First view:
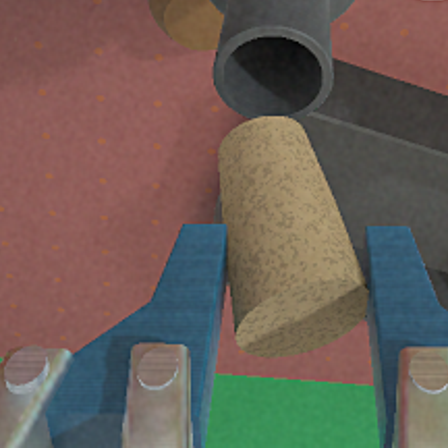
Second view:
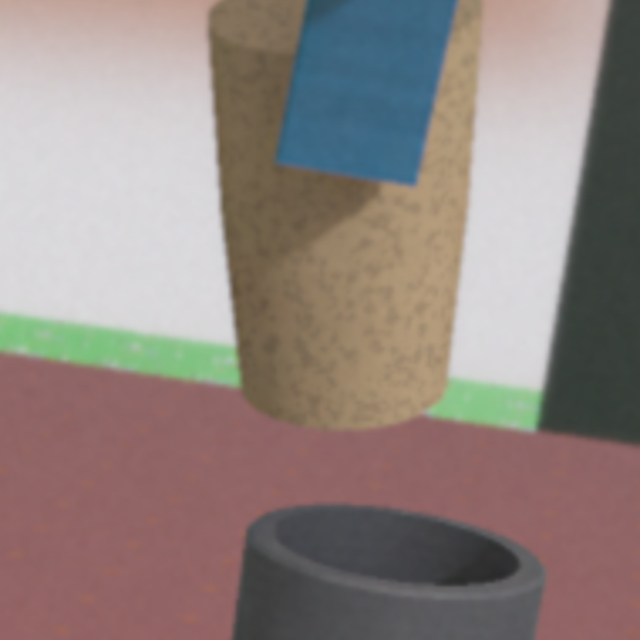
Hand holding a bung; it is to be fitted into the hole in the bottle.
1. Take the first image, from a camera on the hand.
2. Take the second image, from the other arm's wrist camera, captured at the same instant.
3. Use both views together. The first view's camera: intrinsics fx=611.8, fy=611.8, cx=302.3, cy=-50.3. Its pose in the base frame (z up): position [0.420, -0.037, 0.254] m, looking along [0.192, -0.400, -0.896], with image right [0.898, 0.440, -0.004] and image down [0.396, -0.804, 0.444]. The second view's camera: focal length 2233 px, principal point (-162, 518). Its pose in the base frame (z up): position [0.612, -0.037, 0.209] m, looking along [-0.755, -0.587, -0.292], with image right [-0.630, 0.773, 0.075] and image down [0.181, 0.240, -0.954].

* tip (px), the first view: (262, 147)
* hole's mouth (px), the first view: (273, 77)
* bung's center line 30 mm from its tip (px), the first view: (304, 315)
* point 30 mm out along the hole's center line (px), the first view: (263, 202)
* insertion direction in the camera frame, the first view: [0.00, -0.44, 0.90]
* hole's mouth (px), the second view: (395, 545)
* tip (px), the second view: (343, 382)
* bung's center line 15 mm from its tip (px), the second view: (343, 208)
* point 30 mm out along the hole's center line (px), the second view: (452, 174)
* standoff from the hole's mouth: 12.5 mm
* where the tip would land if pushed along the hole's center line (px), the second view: (321, 531)
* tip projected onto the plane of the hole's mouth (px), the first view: (266, 101)

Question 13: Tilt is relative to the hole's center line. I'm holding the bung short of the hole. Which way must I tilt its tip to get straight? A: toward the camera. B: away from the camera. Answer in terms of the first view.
B

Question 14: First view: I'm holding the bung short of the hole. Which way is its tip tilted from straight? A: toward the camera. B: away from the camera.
A

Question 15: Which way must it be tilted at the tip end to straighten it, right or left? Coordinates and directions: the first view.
right

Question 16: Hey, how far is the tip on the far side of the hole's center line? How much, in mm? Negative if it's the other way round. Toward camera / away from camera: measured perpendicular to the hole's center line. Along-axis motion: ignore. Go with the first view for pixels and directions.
6.0

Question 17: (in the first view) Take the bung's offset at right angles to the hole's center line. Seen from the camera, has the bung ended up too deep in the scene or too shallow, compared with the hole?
Too deep

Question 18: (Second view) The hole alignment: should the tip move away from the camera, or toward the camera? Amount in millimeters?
toward, 1.2 mm
